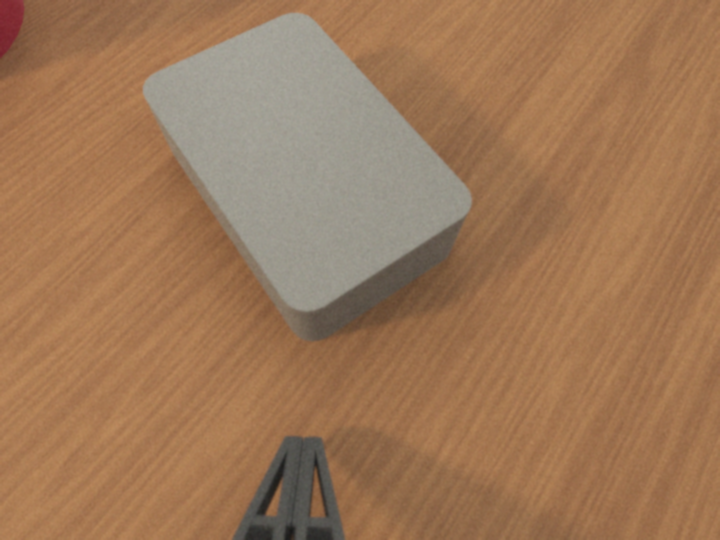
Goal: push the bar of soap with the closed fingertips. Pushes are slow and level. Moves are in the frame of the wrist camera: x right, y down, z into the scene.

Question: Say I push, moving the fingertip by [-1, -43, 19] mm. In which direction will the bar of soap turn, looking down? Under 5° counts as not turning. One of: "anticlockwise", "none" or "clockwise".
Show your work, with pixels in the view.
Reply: The push goes from [303, 444] to [305, 271].
In the view, it goes mostly up.
The center of mass is at [303, 168]. Projected to the push's height, it's at [304, 177].
The push's line passes through the center of mass.
Pushing up, through the center of mass, slides it with almost no turn.
Answer: none
